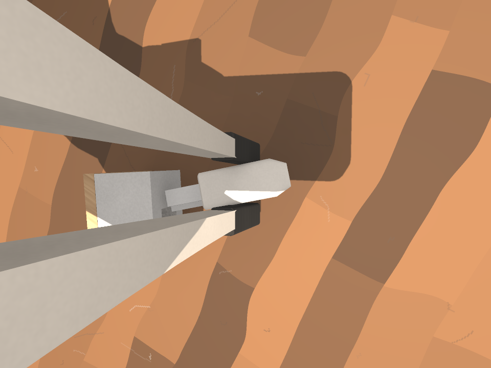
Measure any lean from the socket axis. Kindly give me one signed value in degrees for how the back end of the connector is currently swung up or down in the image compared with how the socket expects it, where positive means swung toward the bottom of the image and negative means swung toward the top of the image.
-10.1°

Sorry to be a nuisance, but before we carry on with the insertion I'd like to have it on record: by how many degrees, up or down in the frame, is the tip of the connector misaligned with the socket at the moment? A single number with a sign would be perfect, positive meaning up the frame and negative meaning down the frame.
-10.1°

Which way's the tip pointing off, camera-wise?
Toward the camera.

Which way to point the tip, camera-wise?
Away from the camera.

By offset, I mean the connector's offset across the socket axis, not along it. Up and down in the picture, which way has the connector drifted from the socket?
Up

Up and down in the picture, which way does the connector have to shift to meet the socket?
Down
